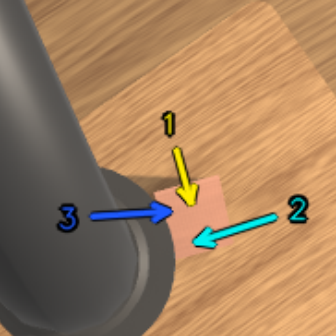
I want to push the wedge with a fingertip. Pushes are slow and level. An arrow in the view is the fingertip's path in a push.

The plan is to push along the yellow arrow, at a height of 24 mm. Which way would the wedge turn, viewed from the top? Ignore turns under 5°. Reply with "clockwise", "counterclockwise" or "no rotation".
no rotation

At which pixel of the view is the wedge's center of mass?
(192, 209)

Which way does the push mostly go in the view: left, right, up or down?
down
